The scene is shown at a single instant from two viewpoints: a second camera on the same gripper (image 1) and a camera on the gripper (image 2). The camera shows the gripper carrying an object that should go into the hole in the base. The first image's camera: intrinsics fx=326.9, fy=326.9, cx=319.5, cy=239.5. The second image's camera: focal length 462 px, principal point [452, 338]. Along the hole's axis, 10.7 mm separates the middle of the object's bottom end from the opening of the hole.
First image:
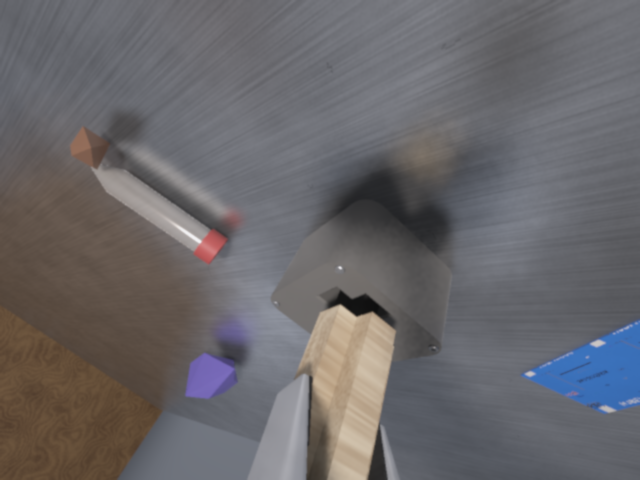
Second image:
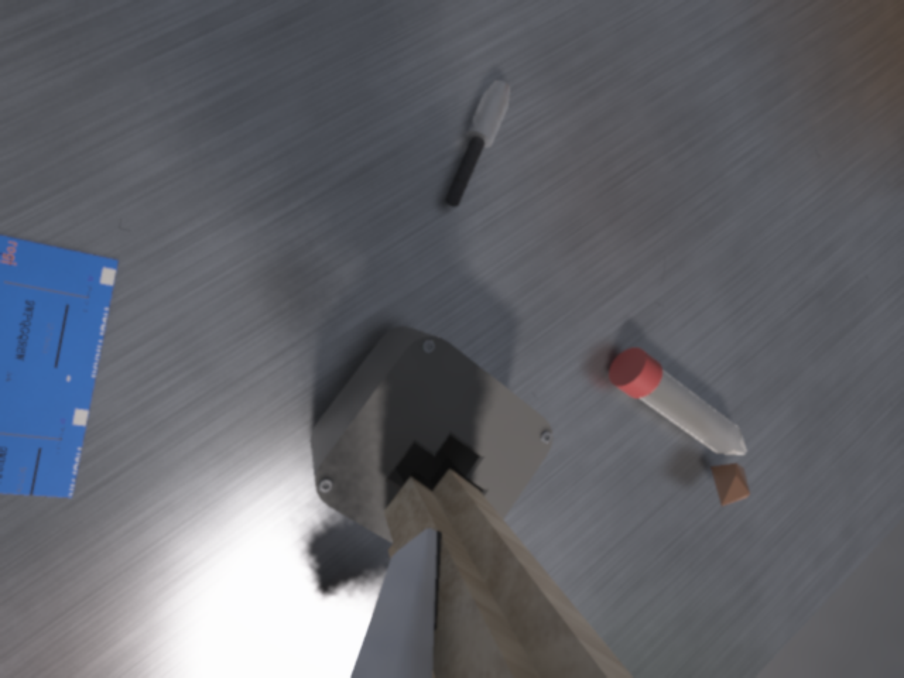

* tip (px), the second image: [434, 519]
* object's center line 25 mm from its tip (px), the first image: [340, 386]
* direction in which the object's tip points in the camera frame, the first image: [0.33, -0.69, 0.65]
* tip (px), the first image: [357, 329]
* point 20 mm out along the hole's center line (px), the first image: [339, 351]

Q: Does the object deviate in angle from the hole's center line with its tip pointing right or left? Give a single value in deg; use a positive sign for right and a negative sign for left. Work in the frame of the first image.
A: -2

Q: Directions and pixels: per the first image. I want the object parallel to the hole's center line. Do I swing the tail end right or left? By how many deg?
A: 2° left
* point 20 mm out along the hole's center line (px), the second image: [457, 511]

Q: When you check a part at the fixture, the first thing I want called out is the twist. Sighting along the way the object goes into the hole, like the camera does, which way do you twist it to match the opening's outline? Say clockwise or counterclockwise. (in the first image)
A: counterclockwise

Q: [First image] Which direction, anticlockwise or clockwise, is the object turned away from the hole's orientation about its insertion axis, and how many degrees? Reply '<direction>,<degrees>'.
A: clockwise,2

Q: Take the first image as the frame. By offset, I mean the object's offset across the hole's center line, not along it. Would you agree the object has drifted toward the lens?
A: Yes

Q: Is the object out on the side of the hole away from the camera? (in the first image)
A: No
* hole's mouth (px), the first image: [353, 313]
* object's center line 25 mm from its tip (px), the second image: [457, 562]
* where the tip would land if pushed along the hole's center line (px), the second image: [426, 505]
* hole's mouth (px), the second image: [438, 485]
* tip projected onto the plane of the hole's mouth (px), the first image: [364, 309]

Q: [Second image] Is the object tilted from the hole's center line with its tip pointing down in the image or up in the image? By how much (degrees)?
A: 0°

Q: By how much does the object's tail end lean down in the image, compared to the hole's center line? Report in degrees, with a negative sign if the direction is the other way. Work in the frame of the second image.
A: 0
